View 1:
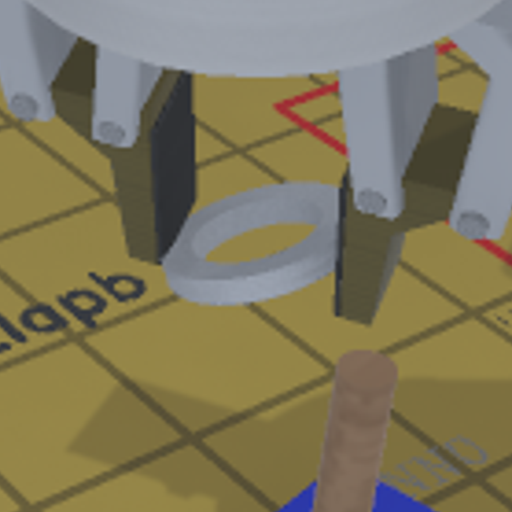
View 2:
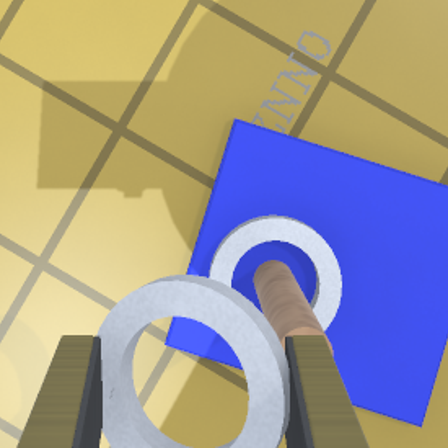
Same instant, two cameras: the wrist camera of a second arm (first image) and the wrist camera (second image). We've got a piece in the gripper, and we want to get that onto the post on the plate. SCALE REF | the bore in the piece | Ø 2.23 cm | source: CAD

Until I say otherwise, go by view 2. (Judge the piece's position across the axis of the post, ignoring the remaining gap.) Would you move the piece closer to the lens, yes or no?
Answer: No
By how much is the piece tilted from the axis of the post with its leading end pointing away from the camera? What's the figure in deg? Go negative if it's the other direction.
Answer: 6
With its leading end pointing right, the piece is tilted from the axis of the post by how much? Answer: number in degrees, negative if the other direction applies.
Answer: 21
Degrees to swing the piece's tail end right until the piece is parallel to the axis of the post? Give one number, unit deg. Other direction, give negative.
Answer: 21
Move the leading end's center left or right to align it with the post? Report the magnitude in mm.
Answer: right, 19.9 mm
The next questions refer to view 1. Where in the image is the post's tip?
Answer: (367, 368)
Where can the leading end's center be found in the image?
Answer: (263, 254)
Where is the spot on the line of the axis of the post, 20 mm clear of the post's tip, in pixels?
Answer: (384, 271)
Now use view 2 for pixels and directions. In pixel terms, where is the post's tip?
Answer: (305, 355)
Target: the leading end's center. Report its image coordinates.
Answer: (193, 377)
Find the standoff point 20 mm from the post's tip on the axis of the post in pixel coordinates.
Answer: (324, 400)
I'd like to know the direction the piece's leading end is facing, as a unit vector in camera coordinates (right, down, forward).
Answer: [0.37, 0.05, 0.93]
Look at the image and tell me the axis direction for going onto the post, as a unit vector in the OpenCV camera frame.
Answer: [0.00, 0.04, 1.00]
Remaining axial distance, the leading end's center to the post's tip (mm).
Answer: 15.5 mm
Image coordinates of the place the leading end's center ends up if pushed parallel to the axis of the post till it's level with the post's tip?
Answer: (193, 345)
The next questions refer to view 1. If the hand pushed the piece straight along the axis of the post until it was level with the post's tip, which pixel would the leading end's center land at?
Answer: (254, 328)
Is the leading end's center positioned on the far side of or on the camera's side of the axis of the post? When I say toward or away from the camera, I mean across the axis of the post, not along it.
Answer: far side
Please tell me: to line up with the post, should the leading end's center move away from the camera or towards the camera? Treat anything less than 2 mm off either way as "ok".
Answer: towards
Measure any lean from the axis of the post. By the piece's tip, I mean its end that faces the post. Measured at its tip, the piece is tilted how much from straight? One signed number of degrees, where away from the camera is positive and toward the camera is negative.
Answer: -6°
